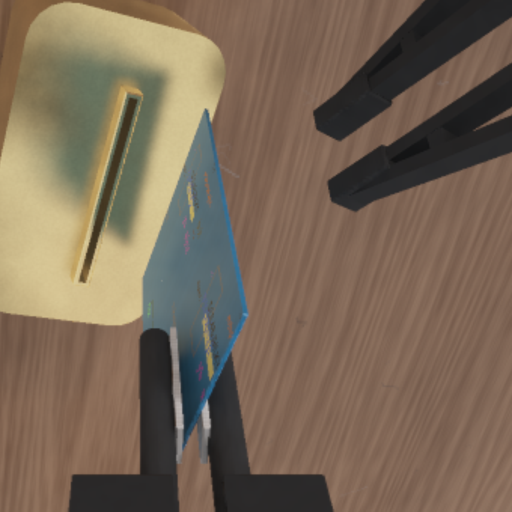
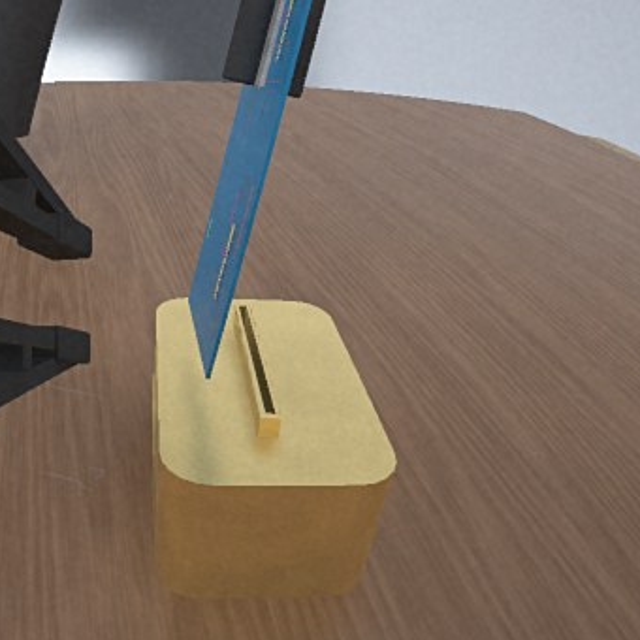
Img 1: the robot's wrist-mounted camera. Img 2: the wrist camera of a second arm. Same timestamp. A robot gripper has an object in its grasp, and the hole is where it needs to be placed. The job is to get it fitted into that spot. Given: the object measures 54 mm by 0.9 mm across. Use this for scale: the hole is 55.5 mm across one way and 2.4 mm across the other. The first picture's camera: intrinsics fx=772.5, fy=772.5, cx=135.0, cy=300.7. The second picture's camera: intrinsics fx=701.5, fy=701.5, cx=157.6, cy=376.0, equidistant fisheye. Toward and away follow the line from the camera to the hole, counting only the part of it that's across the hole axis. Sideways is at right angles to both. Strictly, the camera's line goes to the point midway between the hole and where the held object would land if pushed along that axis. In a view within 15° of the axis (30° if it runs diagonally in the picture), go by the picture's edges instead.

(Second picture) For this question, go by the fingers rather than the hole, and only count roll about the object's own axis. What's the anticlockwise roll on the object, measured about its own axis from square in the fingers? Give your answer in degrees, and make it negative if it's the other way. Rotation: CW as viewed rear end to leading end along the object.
-17
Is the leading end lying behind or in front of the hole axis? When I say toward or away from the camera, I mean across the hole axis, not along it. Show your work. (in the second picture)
The second picture: leading end at (197, 334), hole at (254, 352)
The first picture: leading end at (172, 199), hole at (106, 195)
Let g be the gap along the axis, d the offset away from the second picture's camera, and s the offset to the right in the second picture
s ≈ -15.1 mm
In the second picture it looks 2.8 mm out along the axis: 0.87 g + 0.49 d + 0.02 s = 2.8
In the first picture it looks 15.7 mm across the axis (right is positive): -0.73 d - 0.68 s = 15.7
Solving: g = 7.8 mm, d = -7.4 mm
=> in front
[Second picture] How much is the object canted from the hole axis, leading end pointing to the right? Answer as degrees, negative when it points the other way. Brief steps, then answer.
Leading end at (197, 334)
50 mm back along its center line: (249, 136)
If it were straight, that would be at (210, 134)
The difference has a component of 38.4 px to the right
At about 4.47 px/mm, that's 38.4 / 4.47 = 8.6 mm
Its rear end leans asin(8.6 / 50) = 10° that way, so its leading end points to the left
=> -10
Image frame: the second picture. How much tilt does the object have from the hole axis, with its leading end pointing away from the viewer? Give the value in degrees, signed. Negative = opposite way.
-9
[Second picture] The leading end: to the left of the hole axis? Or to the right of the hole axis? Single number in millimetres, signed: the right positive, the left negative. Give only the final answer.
-15.1
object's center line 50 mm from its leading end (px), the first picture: (181, 310)
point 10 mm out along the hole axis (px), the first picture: (113, 211)
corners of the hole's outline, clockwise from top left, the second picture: (238, 305), (246, 306), (275, 413), (265, 413)
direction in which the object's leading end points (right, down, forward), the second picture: [-0.22, 0.89, 0.39]
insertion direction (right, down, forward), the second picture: [-0.03, 0.85, 0.53]
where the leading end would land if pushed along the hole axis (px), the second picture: (195, 361)
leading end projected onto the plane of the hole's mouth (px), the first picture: (165, 188)
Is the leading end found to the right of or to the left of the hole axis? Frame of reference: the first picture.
right
